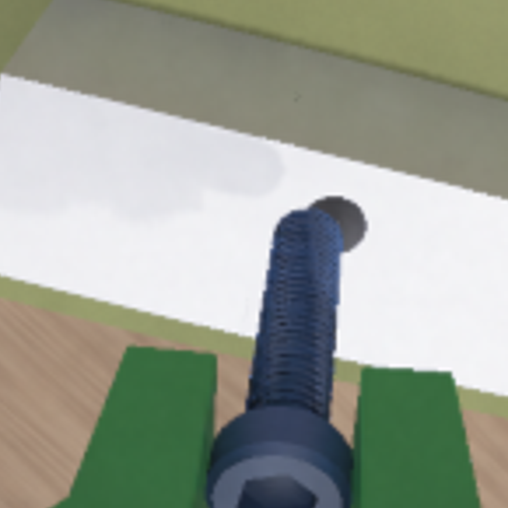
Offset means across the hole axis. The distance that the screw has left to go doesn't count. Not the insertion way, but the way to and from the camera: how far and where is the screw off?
7 mm too close to the camera
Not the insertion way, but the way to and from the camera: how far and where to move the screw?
7 mm farther from the camera
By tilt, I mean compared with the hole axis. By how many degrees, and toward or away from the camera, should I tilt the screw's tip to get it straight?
3 degrees, away from the camera.
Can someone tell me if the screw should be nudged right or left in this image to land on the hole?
It should be nudged right.
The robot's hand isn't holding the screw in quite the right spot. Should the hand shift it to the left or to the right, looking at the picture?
It should shift it to the right.
